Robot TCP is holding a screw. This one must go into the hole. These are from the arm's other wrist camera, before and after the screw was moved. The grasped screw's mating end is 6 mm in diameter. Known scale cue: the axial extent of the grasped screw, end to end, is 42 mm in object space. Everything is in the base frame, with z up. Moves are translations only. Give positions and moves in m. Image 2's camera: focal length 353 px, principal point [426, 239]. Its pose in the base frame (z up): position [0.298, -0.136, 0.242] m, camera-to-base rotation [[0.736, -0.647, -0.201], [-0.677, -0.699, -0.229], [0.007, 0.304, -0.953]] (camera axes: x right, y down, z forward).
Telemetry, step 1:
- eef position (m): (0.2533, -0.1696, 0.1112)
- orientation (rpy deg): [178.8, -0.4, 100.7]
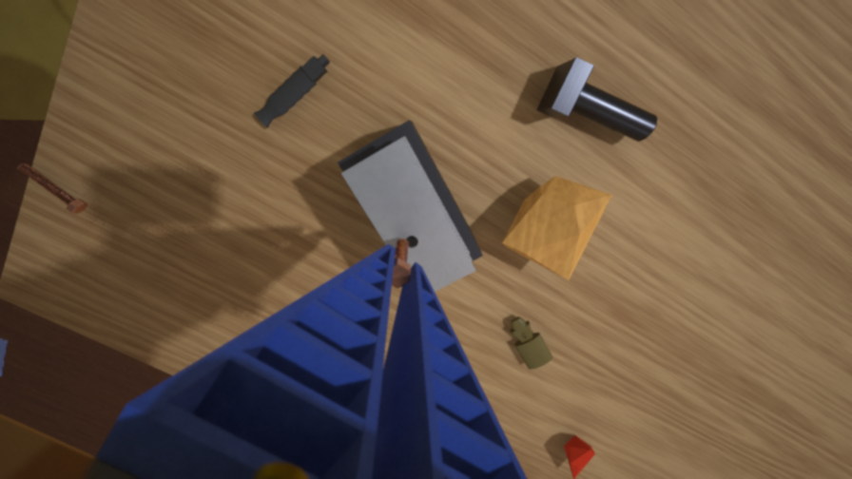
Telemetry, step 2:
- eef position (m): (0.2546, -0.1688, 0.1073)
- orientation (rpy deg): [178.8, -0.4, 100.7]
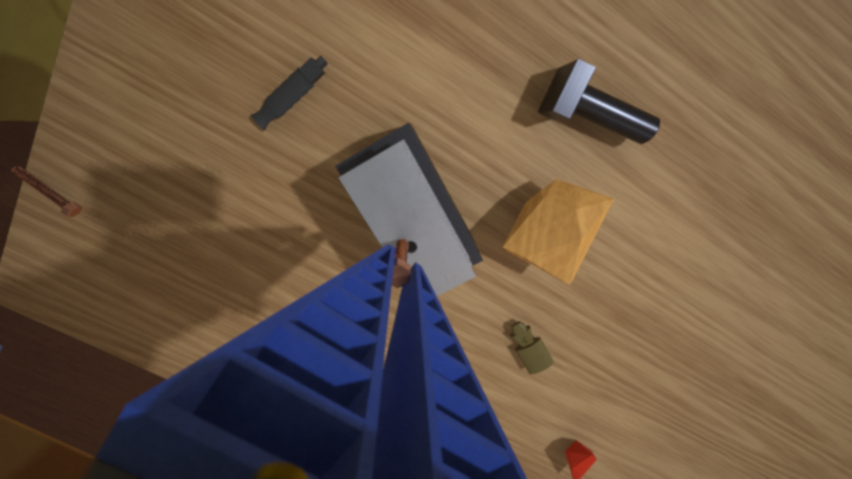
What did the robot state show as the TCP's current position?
(0.2546, -0.1688, 0.1073)
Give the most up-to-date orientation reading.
[178.8, -0.4, 100.7]
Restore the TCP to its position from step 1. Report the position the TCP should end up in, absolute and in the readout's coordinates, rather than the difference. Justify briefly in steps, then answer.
Now at (0.2546, -0.1688, 0.1073)
Move by (-0.0013, -0.0008, 0.0039)
x: 0.2546 - 0.0013 = 0.2533
y: -0.1688 - 0.0008 = -0.1696
z: 0.1073 + 0.0039 = 0.1112
Answer: (0.2533, -0.1696, 0.1112)
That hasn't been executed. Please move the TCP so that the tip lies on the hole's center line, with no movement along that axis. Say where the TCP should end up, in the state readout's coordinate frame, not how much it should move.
(0.2563, -0.1727, 0.1073)
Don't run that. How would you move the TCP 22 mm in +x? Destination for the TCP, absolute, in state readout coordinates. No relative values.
(0.2766, -0.1688, 0.1073)
